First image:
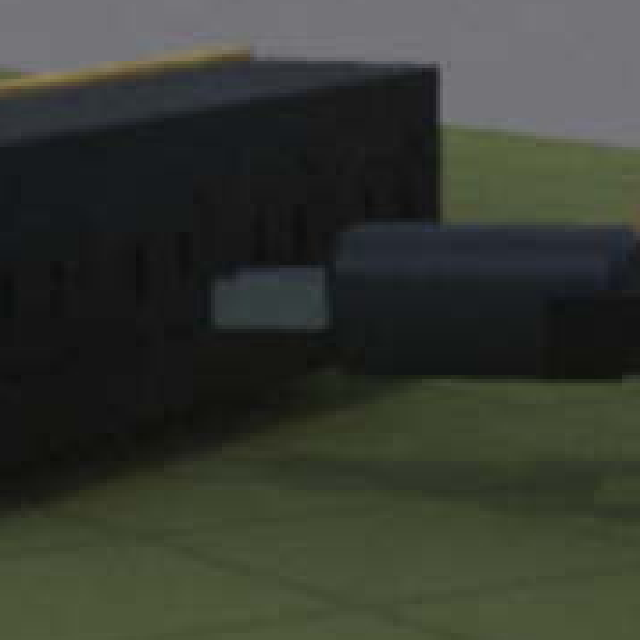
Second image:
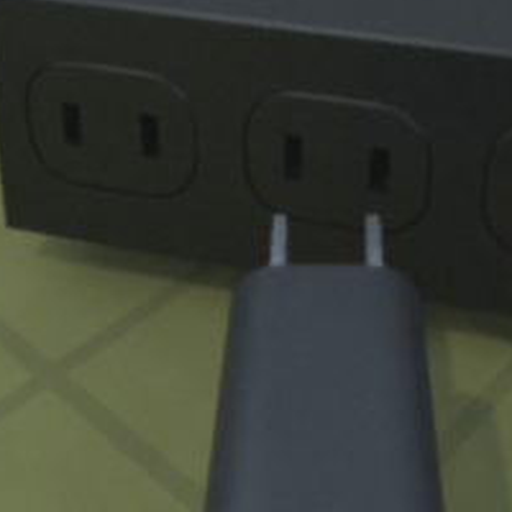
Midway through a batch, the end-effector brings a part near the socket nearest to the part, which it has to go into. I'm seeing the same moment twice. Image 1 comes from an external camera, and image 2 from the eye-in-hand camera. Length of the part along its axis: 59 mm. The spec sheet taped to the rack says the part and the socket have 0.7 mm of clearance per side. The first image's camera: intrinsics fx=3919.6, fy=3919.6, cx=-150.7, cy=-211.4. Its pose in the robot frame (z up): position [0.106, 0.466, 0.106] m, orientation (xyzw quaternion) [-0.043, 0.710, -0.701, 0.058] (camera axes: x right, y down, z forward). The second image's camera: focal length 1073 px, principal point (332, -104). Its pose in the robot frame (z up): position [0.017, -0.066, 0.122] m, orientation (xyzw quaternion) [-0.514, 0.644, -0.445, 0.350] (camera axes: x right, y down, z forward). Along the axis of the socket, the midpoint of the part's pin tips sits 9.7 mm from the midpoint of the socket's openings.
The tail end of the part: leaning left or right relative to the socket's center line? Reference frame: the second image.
right
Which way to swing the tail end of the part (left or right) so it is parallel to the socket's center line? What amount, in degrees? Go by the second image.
left, 13°
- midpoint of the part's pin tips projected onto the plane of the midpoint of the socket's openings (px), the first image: (167, 293)
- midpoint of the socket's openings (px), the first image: (162, 263)
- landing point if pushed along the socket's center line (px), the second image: (342, 190)
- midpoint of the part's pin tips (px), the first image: (225, 297)
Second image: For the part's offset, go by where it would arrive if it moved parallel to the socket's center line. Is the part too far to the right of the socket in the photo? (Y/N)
Y
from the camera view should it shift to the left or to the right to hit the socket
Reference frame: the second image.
to the left
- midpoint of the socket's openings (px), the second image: (335, 164)
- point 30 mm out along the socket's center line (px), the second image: (276, 308)
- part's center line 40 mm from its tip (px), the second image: (324, 481)
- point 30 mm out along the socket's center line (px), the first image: (349, 276)
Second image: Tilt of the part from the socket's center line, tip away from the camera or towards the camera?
away
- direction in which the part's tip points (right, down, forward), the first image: [-0.93, 0.03, 0.36]
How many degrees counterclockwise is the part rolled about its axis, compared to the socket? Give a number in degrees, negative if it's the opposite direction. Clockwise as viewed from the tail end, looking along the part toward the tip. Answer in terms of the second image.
0
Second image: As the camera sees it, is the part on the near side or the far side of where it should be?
the far side
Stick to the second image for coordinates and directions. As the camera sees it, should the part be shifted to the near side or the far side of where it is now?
the near side
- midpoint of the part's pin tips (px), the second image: (326, 232)
